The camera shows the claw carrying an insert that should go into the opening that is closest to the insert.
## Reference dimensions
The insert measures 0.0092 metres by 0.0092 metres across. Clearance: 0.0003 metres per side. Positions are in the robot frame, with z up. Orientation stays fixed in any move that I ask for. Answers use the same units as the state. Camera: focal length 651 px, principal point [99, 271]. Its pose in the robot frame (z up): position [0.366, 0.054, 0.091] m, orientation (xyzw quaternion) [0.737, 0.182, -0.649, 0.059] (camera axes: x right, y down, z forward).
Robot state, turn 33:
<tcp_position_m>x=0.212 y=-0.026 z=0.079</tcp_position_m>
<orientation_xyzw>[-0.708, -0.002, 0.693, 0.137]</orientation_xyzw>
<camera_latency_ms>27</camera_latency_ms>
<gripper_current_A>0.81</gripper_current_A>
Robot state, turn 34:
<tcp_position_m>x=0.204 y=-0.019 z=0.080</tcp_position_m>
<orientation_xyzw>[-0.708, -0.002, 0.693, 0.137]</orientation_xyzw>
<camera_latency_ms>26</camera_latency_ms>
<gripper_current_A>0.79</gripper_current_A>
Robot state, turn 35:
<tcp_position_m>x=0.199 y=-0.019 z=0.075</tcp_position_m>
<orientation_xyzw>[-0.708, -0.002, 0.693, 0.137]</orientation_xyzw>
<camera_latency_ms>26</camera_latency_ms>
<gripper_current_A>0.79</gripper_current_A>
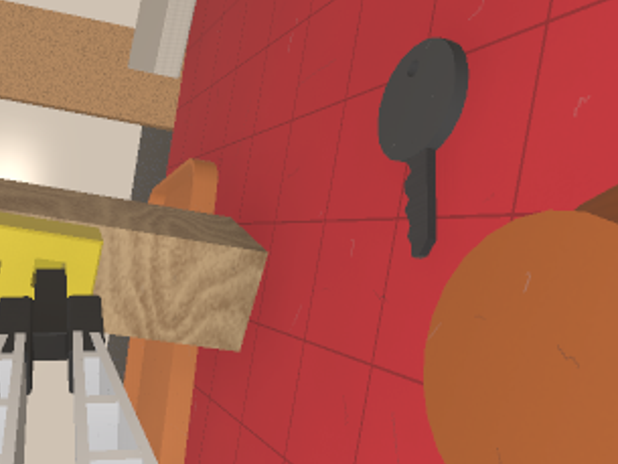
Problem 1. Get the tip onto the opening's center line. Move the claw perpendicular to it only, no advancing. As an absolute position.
x=0.199 y=-0.019 z=0.076
